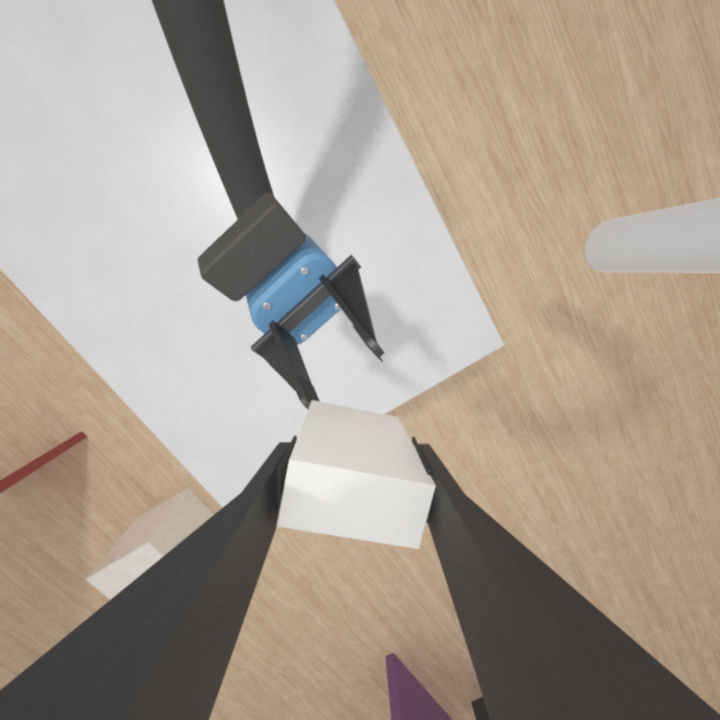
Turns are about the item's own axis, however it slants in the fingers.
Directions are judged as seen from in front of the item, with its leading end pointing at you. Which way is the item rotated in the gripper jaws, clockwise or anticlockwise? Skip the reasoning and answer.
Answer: anticlockwise

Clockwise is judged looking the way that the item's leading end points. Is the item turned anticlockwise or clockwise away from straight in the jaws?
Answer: clockwise

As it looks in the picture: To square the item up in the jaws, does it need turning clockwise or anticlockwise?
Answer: anticlockwise

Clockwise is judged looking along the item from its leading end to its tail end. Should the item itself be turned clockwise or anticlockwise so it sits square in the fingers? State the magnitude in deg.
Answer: clockwise, 11°
